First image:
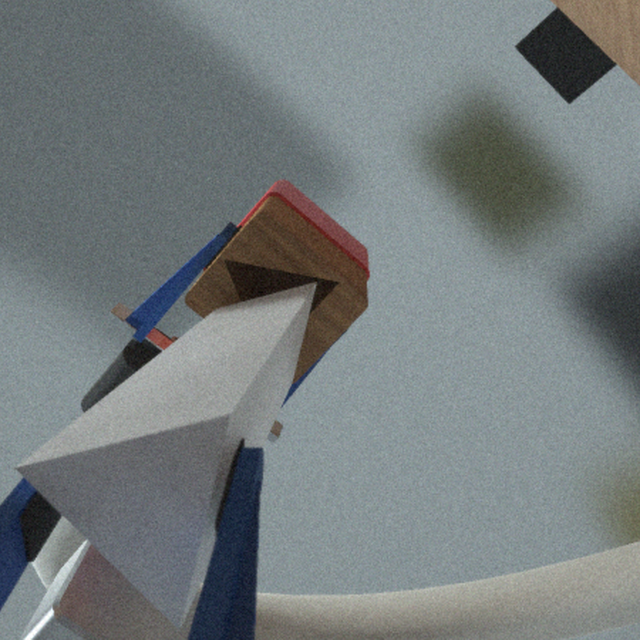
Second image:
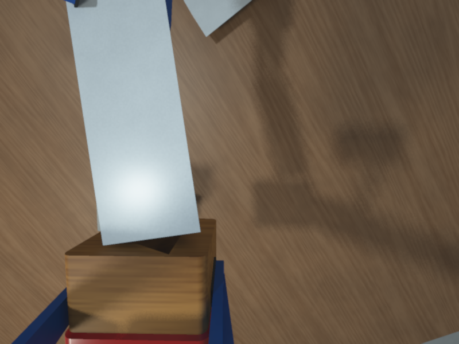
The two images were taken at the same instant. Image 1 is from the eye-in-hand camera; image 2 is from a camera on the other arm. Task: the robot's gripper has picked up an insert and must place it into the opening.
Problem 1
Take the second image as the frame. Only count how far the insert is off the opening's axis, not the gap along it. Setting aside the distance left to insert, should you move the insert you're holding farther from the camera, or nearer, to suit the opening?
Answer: Farther
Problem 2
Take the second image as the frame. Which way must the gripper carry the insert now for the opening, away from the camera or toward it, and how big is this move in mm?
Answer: Away from the camera, 7.5 mm.
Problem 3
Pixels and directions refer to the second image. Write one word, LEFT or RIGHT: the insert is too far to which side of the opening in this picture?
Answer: RIGHT
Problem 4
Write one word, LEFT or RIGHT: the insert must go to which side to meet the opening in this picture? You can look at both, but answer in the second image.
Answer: LEFT
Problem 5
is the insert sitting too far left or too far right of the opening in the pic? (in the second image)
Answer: too far right
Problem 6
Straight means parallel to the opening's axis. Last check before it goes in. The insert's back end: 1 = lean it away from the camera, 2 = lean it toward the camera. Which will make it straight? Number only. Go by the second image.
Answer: 2
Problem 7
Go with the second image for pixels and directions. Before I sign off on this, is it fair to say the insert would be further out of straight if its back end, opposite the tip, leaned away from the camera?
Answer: Yes
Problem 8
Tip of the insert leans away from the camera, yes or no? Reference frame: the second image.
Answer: No
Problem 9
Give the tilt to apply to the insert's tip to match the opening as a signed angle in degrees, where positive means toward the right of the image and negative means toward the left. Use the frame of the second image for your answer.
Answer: -7°
